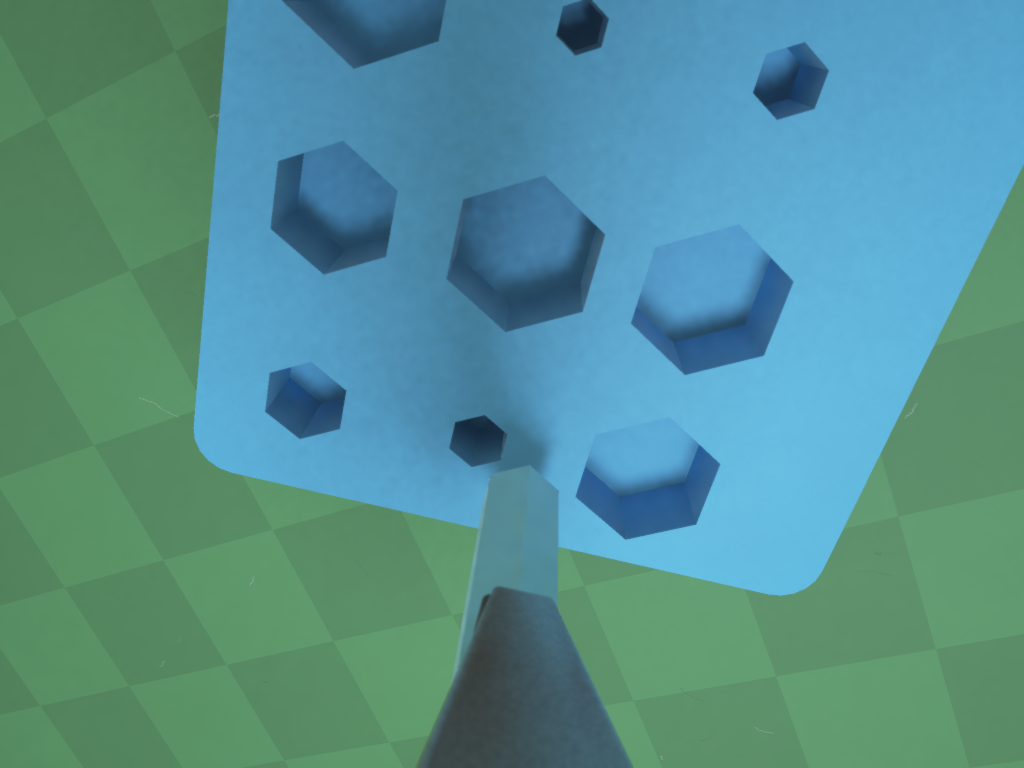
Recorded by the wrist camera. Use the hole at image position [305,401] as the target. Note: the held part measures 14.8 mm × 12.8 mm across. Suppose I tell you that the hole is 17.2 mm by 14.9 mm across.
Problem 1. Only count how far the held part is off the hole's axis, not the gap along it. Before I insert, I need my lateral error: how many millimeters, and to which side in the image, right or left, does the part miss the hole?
44.1 mm, right

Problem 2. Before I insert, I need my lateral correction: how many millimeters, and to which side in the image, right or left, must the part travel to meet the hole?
44.1 mm, left

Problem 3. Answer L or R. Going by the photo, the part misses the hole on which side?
R

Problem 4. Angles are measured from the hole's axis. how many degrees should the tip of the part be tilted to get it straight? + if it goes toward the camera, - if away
+2°

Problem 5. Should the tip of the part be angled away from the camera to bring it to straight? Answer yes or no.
no
